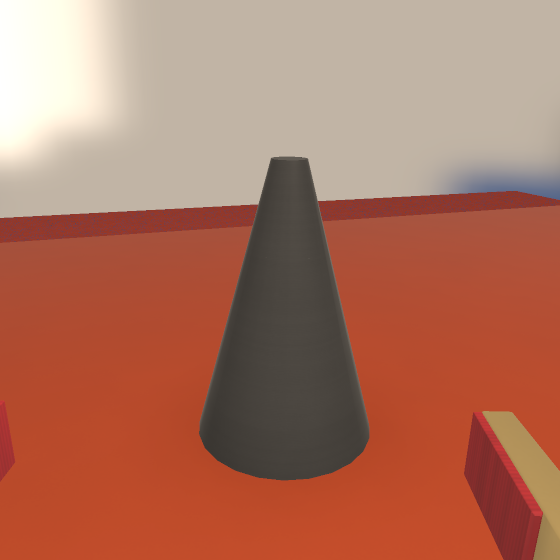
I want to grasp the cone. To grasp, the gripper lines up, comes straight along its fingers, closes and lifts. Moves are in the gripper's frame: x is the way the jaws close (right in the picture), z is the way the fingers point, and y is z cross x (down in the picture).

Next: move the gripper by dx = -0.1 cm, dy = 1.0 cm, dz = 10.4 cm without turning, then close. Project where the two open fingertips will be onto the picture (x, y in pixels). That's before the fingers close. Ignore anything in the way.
[142, 300] and [381, 305]

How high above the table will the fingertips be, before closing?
5.2 cm

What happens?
It's held firmly, and lifts cleanly.
